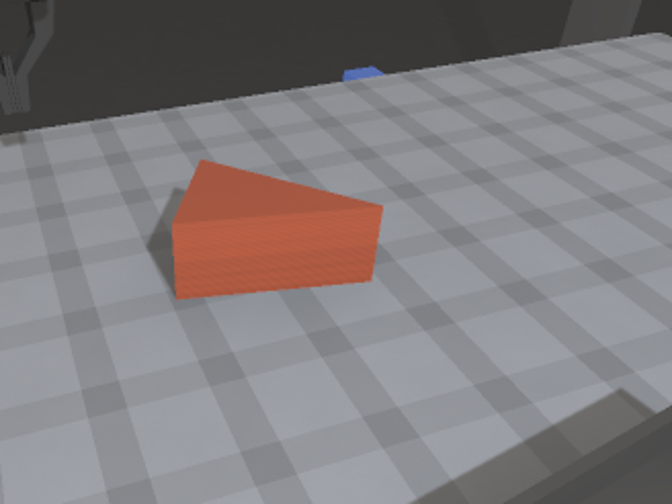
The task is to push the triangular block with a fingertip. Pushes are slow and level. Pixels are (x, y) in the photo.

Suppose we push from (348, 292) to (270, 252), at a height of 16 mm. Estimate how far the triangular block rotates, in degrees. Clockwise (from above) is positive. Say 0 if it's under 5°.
-14
